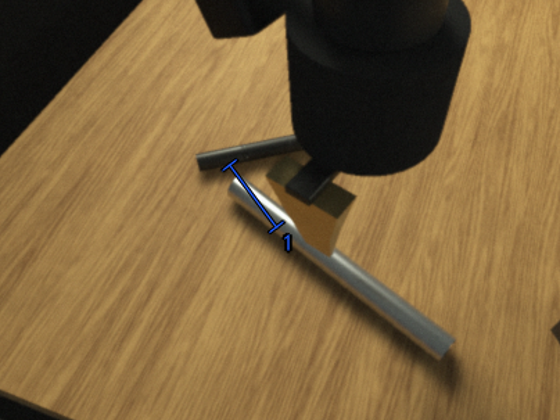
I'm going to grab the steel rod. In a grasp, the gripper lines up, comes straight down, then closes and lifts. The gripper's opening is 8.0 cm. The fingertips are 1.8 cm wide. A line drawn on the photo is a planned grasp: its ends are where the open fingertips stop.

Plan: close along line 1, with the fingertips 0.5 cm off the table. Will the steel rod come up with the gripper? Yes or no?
No
